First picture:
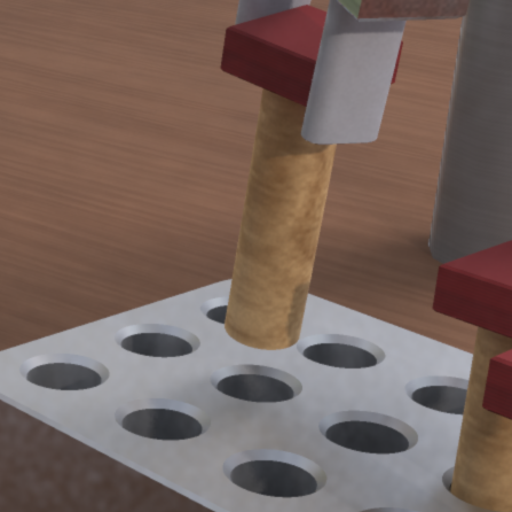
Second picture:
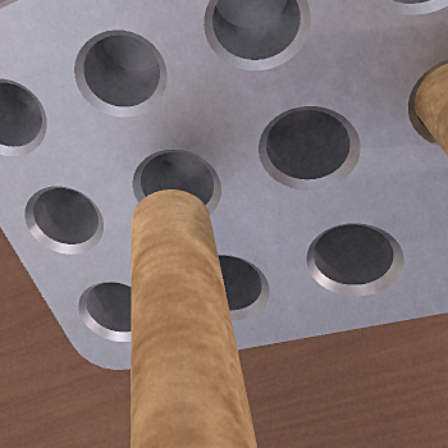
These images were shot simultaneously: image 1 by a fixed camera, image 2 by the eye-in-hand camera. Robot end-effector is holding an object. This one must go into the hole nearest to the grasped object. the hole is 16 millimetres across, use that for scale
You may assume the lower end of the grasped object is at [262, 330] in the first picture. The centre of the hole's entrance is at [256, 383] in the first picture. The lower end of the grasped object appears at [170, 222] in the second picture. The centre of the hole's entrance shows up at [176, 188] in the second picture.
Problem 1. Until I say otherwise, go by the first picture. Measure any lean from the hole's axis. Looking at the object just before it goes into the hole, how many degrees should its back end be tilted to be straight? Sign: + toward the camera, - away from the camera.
-8°
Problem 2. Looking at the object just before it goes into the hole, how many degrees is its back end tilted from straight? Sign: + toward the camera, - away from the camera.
+8°
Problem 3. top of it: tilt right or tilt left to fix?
left
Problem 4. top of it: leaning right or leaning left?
right
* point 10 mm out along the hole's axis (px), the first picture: [260, 339]
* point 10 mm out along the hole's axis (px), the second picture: [172, 216]
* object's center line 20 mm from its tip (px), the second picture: [178, 302]
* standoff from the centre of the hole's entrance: 0.0120 m
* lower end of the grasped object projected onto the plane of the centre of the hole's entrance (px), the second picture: [175, 187]
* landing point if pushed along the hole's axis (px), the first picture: [256, 382]
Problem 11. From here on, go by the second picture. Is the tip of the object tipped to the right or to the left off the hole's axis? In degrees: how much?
left, 9°
